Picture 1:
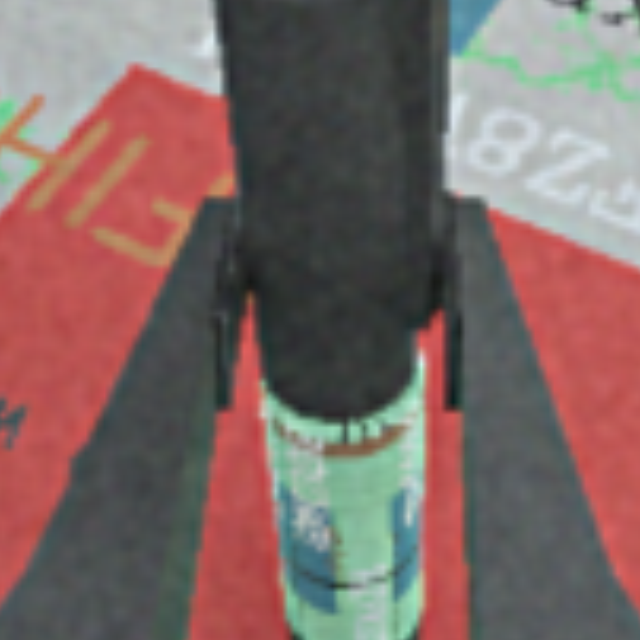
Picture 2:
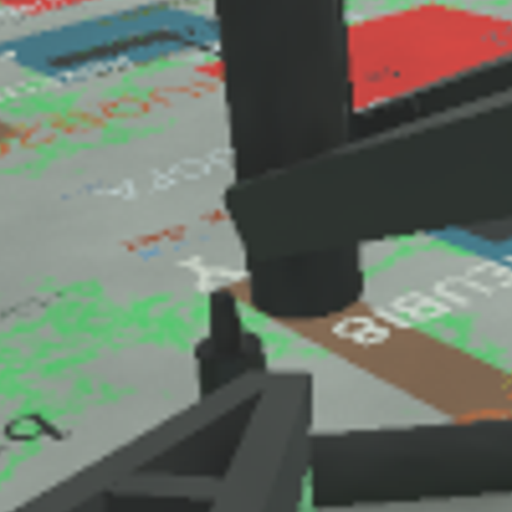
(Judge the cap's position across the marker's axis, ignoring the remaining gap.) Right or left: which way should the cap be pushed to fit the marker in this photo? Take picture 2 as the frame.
It should be pushed to the left.
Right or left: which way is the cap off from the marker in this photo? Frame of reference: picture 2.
It's off to the right.
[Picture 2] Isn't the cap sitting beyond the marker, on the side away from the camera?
No
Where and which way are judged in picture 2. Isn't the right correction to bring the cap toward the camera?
No
